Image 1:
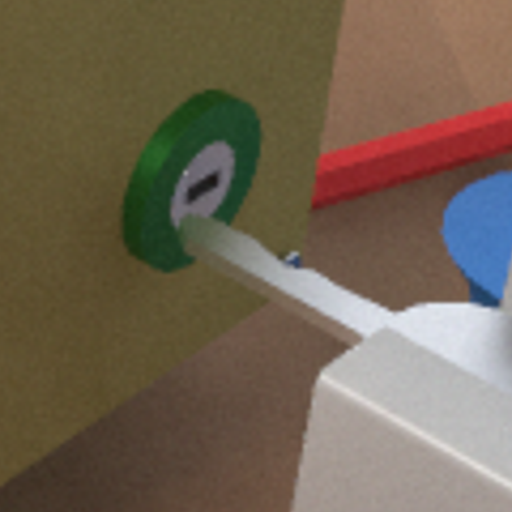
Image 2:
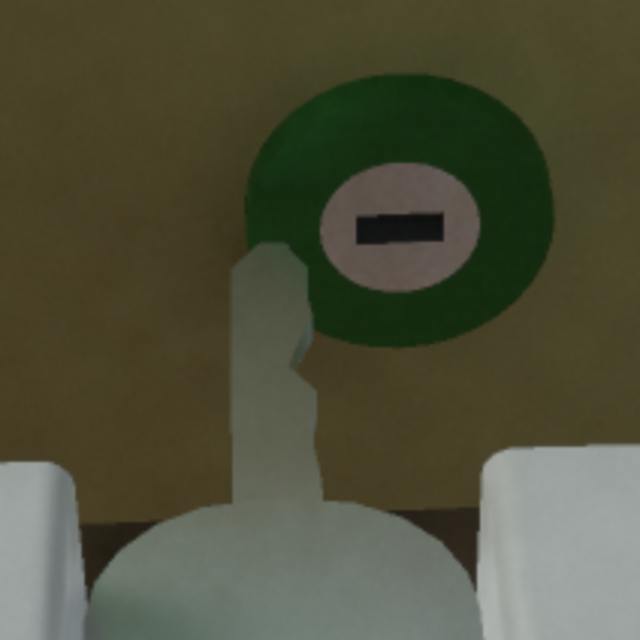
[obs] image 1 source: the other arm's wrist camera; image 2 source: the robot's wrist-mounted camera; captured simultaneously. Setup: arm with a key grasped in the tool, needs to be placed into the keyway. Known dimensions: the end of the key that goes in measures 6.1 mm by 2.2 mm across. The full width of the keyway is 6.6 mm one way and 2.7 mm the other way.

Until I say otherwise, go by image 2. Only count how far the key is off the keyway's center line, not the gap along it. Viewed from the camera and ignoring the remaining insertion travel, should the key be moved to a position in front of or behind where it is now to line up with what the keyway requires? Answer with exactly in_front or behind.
behind
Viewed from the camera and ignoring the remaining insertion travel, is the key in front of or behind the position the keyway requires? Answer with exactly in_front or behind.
in_front
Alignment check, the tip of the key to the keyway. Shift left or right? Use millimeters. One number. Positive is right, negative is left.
9.7
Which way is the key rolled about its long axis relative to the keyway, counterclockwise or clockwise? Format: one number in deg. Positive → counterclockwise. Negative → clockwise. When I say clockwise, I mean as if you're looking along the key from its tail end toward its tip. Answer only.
-1
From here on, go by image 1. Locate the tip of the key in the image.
[182, 224]
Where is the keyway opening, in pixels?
[202, 186]
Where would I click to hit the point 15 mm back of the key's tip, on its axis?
[284, 280]
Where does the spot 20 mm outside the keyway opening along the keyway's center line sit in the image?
[335, 258]
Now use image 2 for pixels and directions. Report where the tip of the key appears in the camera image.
[271, 255]
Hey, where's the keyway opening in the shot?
[400, 228]
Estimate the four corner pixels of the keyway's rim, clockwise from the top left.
[355, 215], [443, 211], [443, 240], [356, 244]
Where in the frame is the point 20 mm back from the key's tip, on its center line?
[276, 433]
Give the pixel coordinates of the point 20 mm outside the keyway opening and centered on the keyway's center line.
[416, 399]
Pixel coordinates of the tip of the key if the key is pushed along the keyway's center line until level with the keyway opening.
[270, 218]
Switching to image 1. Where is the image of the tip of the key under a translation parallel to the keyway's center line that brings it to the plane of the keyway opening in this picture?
[153, 207]
